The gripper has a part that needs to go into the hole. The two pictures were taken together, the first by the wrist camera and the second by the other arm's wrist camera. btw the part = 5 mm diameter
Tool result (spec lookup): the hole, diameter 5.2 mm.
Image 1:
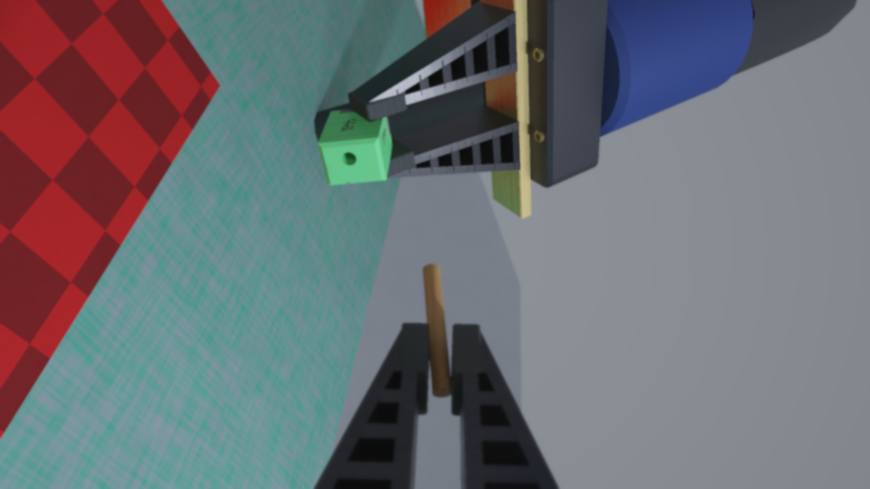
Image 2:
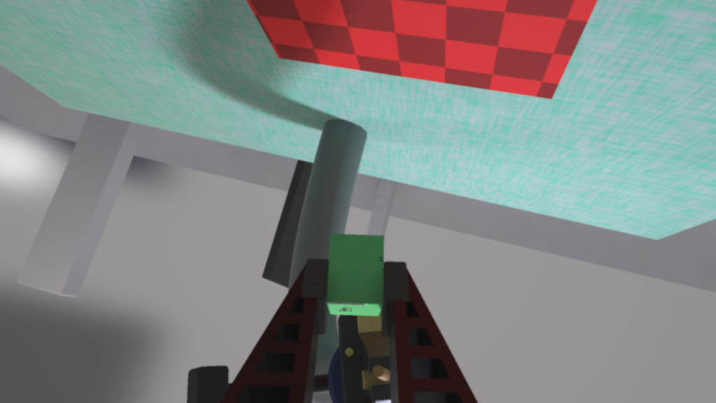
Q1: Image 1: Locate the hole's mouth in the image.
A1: (349, 158)
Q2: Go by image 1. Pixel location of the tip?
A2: (431, 269)
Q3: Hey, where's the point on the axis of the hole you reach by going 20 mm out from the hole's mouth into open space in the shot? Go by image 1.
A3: (340, 188)
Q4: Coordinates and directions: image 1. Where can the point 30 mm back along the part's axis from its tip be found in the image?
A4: (439, 361)
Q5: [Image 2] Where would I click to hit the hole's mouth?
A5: (350, 283)
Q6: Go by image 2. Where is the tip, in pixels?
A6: (378, 371)
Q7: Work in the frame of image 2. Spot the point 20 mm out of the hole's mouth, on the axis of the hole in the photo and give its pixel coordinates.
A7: (350, 292)
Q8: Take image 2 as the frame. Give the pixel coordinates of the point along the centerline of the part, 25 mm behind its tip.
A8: (388, 376)
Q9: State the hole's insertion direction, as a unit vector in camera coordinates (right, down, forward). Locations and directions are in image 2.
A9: [0.01, -0.35, -0.94]
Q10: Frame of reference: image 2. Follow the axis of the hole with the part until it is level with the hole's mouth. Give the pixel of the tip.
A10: (385, 368)
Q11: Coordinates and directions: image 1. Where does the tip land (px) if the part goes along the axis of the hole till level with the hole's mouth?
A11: (435, 184)
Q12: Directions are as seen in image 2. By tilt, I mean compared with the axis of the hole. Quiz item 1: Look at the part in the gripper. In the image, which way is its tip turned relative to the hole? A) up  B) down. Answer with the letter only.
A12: A
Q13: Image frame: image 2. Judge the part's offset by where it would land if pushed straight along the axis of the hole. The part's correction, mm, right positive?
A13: -12.1 mm
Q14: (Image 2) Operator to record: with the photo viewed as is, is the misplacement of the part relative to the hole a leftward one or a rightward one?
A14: Rightward
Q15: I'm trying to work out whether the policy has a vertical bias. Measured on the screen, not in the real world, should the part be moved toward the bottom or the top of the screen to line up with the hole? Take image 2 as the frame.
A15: Top
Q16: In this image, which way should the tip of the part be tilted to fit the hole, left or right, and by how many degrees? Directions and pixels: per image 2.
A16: Right, 14 degrees
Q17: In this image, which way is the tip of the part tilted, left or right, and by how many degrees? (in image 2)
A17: Left, 14 degrees
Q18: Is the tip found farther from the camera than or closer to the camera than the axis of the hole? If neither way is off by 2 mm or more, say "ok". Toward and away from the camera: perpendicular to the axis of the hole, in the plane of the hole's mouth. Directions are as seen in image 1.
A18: Farther
